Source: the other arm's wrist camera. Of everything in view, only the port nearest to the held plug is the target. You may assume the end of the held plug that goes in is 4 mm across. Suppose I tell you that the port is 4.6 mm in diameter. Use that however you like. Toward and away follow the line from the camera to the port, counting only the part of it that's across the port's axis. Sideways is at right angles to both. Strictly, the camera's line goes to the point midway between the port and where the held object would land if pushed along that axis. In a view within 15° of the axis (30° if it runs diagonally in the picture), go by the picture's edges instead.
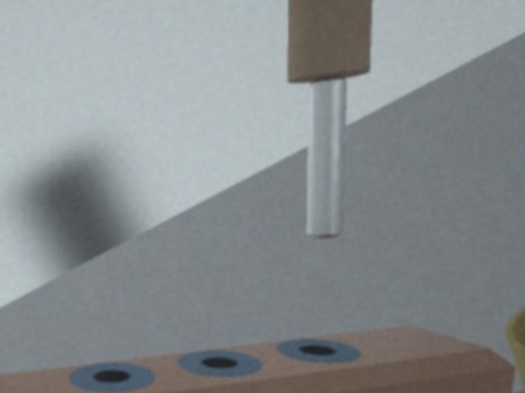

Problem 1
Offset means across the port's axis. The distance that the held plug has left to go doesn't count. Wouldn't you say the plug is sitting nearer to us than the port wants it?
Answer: Yes
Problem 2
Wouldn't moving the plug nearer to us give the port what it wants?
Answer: No
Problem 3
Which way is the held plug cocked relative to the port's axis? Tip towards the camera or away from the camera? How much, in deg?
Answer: away, 2°
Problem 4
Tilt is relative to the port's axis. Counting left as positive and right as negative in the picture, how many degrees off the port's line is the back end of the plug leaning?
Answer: 2°
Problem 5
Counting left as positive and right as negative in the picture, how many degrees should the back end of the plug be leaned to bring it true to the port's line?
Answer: -2°
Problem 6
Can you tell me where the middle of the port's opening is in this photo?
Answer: [317, 350]
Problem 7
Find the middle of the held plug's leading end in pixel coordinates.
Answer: [324, 237]
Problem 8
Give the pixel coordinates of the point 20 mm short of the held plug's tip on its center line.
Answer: [328, 58]
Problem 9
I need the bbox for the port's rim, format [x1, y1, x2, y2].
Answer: [298, 345, 336, 355]
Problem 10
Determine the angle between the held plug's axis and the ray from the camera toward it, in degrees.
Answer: 82°
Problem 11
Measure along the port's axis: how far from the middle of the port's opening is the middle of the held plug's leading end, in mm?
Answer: 15.2 mm
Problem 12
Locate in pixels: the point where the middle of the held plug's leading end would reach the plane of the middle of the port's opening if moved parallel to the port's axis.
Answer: [318, 358]
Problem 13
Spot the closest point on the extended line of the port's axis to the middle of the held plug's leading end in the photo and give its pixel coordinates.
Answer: [323, 234]
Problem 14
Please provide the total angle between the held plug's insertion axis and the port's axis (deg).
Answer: 2°
